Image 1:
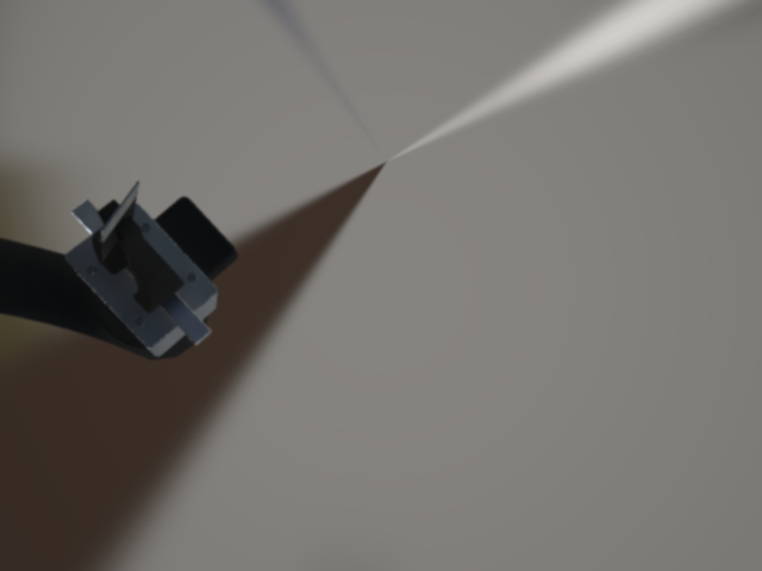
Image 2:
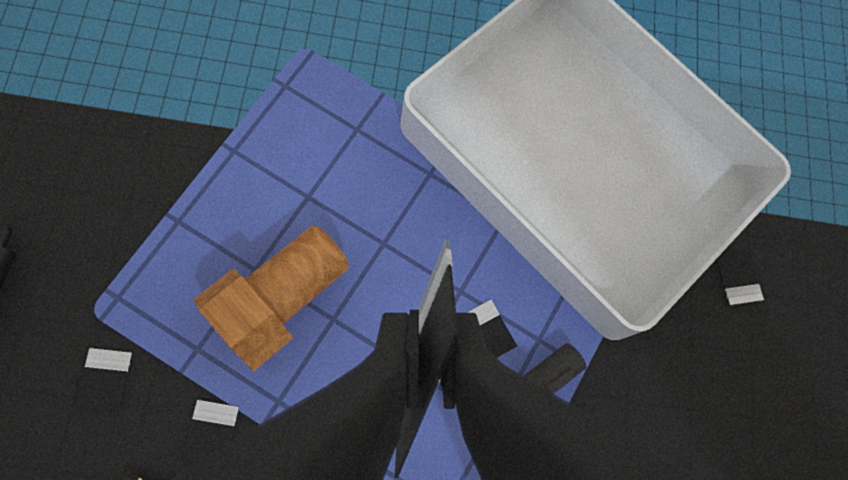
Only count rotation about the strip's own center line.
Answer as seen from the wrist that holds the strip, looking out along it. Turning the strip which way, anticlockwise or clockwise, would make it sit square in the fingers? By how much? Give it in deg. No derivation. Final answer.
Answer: 19° anticlockwise

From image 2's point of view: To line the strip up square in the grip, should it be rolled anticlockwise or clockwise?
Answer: anticlockwise

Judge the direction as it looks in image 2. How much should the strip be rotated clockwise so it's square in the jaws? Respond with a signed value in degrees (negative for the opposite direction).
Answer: -19
